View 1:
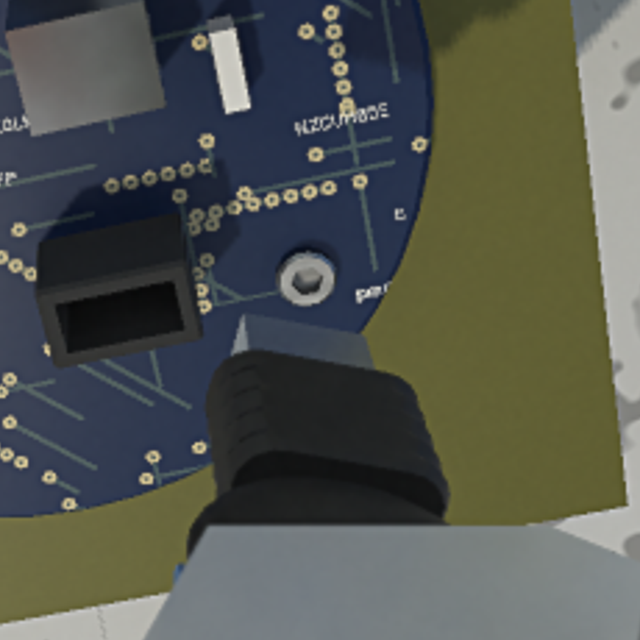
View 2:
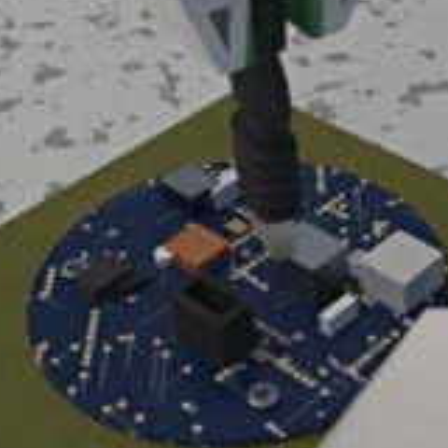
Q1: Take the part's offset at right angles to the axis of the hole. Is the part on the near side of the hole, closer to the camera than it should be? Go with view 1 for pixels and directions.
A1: Yes
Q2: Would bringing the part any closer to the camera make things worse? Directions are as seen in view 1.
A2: Yes
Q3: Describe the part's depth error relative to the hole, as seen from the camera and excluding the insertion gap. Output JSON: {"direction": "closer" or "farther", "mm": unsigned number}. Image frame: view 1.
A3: {"direction": "closer", "mm": 4.1}
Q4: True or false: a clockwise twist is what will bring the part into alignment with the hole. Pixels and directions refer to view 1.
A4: False
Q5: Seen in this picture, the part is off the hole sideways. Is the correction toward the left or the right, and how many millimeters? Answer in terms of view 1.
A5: Toward the left, 13.0 mm
